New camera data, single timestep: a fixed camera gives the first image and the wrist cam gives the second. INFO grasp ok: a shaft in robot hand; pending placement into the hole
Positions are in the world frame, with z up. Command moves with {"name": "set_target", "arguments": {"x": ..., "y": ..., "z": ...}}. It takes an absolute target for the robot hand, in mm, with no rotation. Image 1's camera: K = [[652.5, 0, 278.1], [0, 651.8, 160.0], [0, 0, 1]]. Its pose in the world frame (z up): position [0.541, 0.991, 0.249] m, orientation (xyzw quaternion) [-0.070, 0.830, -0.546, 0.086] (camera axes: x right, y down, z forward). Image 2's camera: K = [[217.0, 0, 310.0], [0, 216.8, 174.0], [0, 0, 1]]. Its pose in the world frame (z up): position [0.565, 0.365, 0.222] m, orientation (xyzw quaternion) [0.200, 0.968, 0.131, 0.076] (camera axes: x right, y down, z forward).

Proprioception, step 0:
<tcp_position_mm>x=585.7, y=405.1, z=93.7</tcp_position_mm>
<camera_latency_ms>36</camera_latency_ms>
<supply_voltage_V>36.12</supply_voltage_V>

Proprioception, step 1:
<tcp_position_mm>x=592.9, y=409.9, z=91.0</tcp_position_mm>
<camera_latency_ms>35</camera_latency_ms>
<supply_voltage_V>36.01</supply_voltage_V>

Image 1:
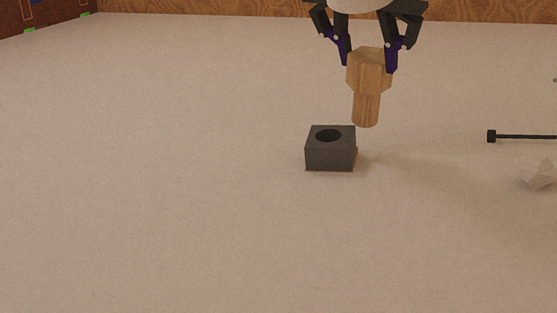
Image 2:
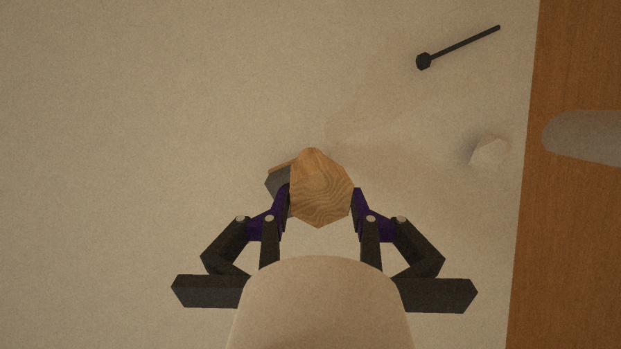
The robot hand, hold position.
{"name": "set_target", "arguments": {"x": 592.9, "y": 409.9, "z": 91.0}}
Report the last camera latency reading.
35 ms
